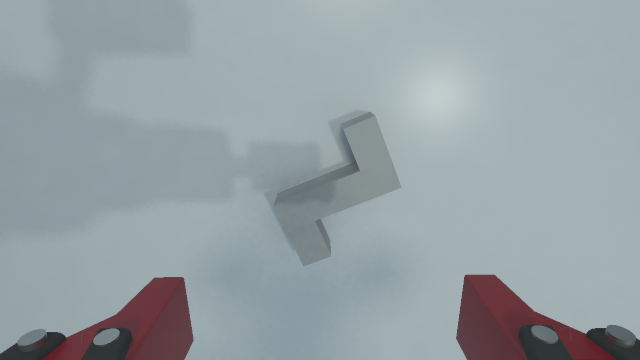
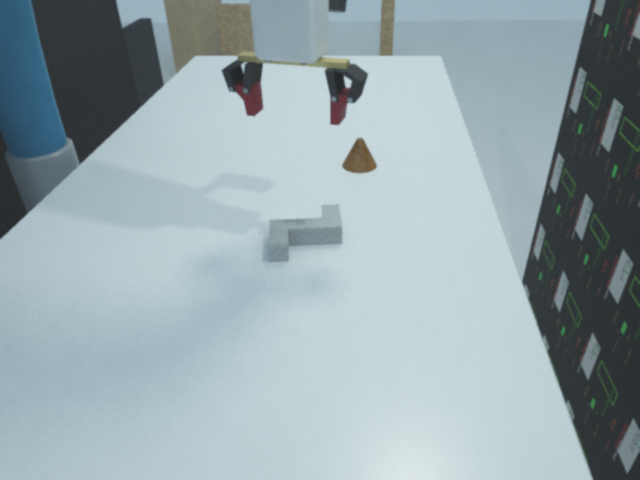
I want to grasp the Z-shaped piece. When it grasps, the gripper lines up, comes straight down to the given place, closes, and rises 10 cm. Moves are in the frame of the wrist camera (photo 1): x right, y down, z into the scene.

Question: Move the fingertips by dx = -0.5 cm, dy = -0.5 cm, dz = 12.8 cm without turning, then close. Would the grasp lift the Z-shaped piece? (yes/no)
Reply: yes
